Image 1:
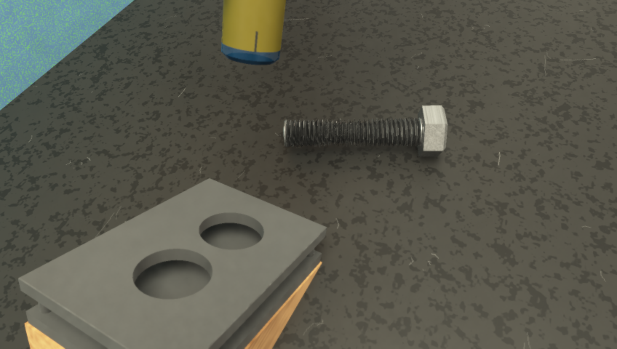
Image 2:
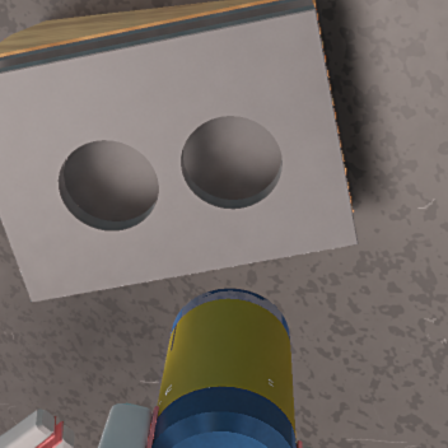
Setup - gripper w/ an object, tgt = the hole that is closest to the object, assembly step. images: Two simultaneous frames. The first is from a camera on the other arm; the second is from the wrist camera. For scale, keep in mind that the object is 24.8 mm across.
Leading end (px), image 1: (250,58)
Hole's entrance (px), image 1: (231,229)
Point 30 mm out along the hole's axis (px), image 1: (235,179)
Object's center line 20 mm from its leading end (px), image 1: (254,9)
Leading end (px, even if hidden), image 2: (231,332)
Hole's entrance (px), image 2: (231,163)
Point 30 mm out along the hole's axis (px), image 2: (227,205)
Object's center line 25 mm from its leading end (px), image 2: (225,422)
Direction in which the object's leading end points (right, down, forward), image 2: [0.00, -0.34, 0.94]
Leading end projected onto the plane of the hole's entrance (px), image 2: (242,162)
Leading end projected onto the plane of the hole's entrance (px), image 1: (236,227)
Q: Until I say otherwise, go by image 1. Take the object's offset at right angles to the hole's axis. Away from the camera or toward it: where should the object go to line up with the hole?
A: Toward it
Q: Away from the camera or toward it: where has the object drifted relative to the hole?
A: Away from it
